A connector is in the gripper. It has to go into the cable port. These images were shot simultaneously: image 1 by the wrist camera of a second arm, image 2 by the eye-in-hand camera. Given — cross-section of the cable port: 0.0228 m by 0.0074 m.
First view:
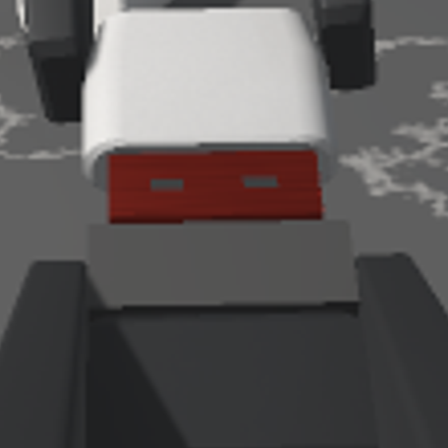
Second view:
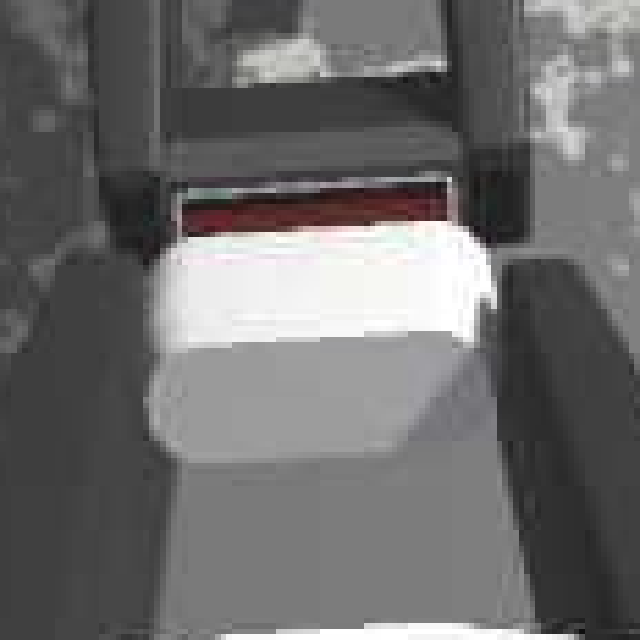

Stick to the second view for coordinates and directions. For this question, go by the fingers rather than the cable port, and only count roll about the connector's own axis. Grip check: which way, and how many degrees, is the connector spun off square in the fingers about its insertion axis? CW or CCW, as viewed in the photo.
CCW 6°

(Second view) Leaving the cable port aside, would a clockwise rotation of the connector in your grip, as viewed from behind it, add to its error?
No
